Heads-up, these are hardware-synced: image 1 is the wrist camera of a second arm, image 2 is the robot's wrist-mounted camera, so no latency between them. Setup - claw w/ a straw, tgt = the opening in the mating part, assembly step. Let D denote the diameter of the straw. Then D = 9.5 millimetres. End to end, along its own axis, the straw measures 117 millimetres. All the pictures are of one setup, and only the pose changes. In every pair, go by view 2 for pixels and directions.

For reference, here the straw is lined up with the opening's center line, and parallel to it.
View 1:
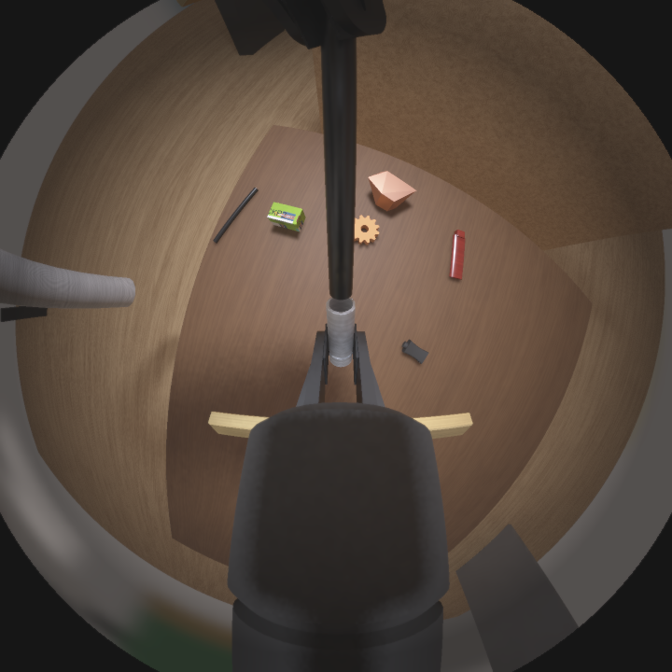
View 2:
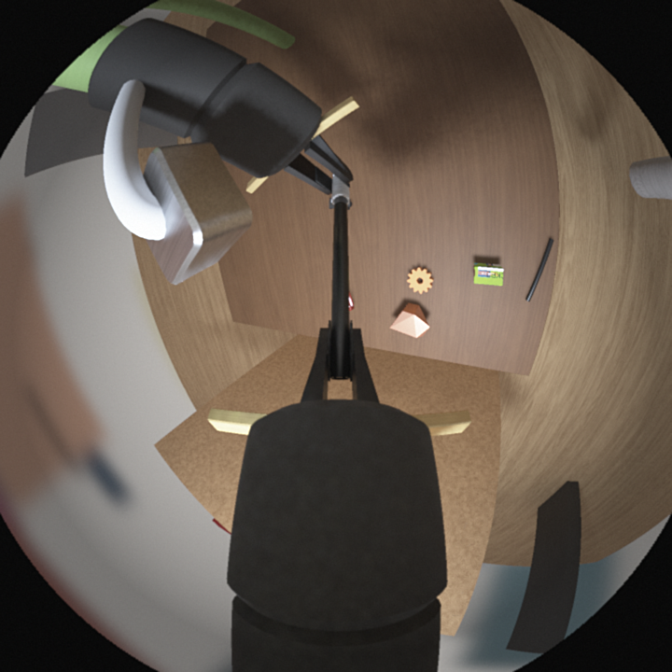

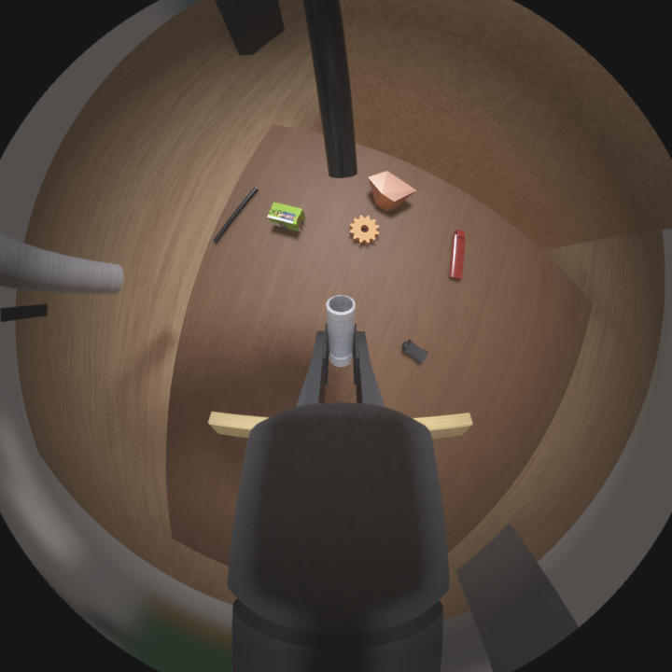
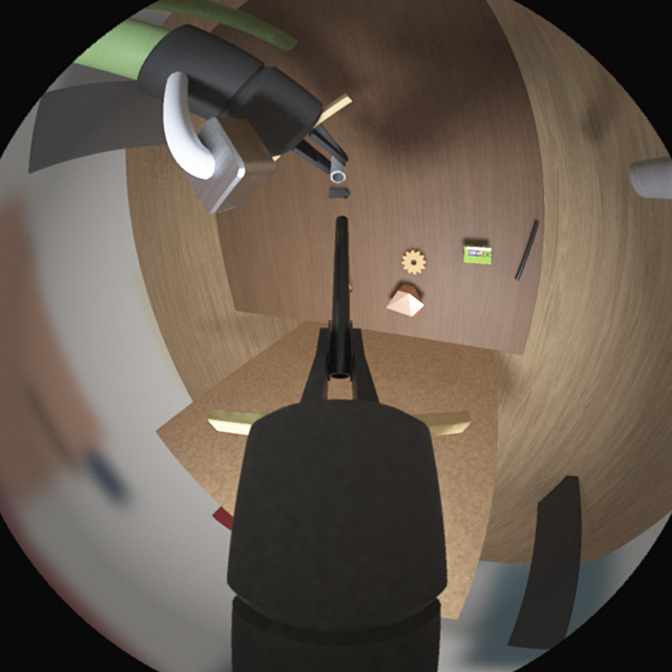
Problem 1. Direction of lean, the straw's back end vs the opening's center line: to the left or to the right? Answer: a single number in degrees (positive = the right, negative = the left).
-1

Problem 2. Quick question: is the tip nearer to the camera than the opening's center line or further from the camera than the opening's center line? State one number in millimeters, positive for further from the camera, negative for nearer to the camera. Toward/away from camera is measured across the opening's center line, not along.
+5.5

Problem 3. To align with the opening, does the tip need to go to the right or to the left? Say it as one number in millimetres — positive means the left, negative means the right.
+3.4

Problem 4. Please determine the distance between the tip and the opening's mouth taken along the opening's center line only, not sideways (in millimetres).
53.0

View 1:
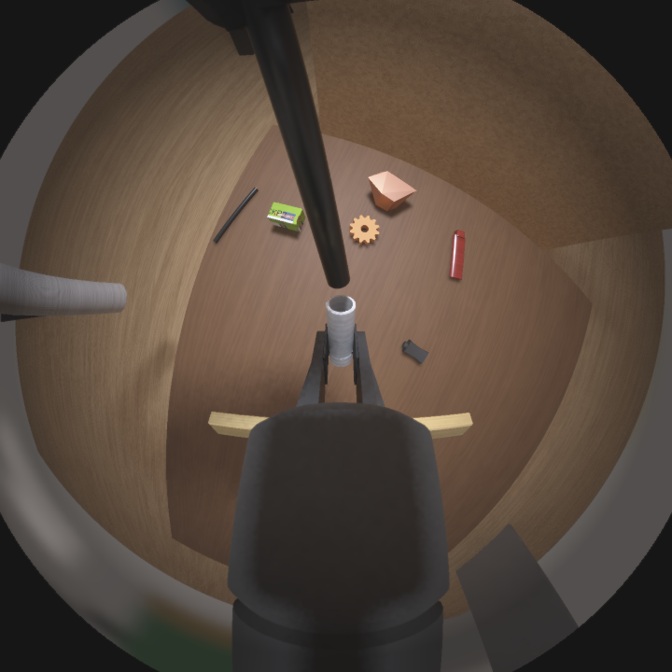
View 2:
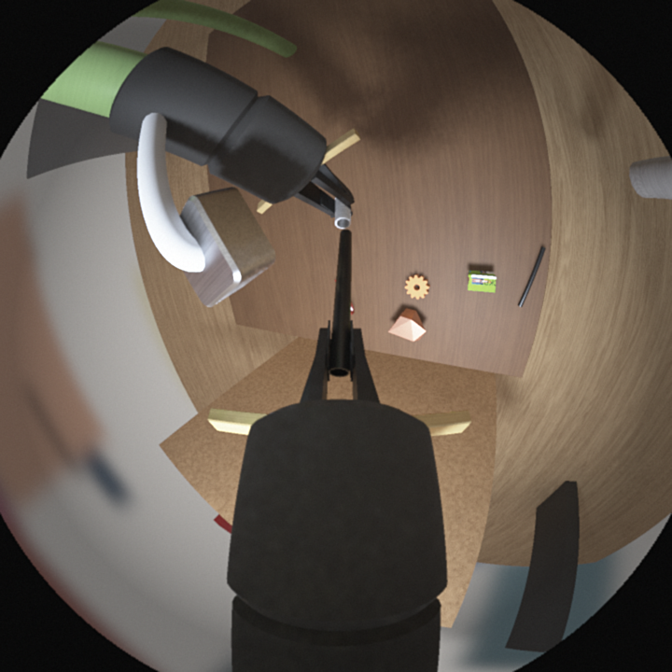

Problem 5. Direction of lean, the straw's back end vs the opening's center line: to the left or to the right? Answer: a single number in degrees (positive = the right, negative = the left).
-2

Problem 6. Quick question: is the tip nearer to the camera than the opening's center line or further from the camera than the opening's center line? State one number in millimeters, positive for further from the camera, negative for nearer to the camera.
+1.2

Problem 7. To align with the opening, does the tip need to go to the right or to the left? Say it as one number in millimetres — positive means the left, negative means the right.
+2.1

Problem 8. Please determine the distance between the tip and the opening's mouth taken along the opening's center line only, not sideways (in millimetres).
11.2
